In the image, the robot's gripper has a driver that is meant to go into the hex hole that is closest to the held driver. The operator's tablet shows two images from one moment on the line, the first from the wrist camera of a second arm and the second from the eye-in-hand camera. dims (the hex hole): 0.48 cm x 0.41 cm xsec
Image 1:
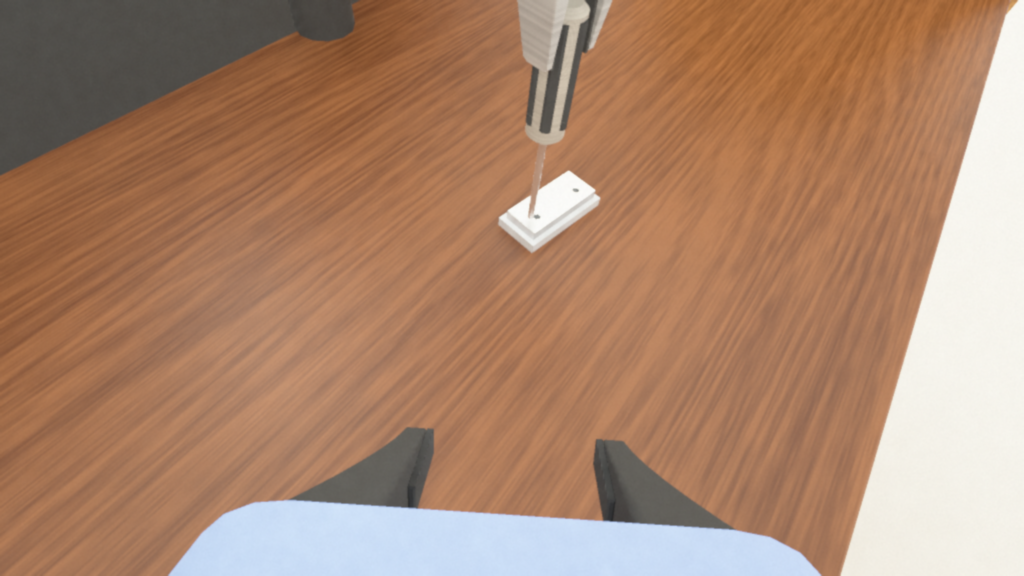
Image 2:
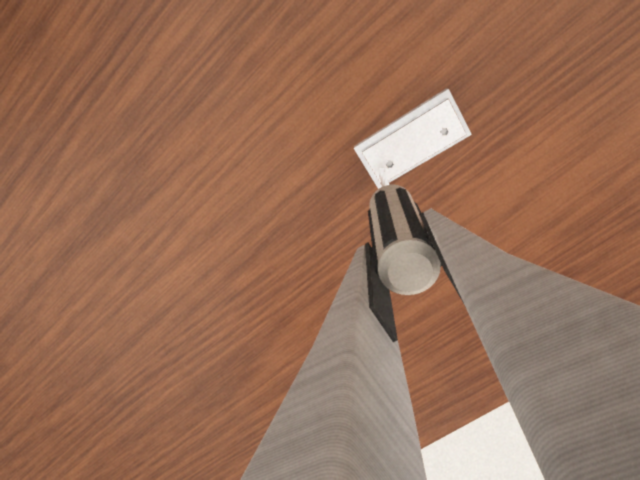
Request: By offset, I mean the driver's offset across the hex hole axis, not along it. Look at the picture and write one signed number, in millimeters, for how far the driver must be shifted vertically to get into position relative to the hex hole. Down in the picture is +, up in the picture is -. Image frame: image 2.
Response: -3.2 mm
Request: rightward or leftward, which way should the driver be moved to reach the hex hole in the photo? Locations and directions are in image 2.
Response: rightward
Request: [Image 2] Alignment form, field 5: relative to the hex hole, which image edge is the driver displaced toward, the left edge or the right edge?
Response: Left edge
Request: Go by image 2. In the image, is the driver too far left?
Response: Yes
